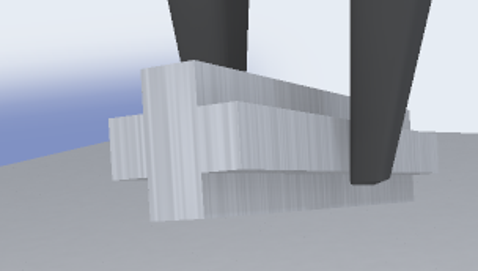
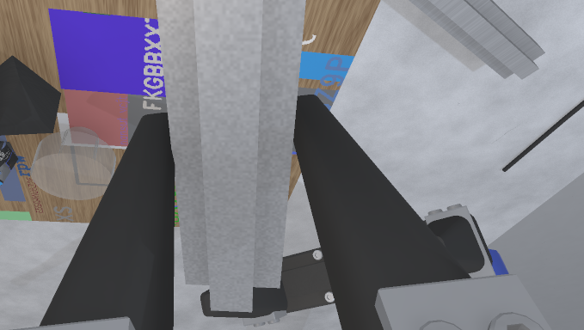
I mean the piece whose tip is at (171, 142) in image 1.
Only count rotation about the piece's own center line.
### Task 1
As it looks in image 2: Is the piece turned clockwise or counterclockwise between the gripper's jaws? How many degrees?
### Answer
clockwise, 6 deg
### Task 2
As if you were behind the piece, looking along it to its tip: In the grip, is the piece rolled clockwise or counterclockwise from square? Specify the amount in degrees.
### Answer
clockwise, 6 deg
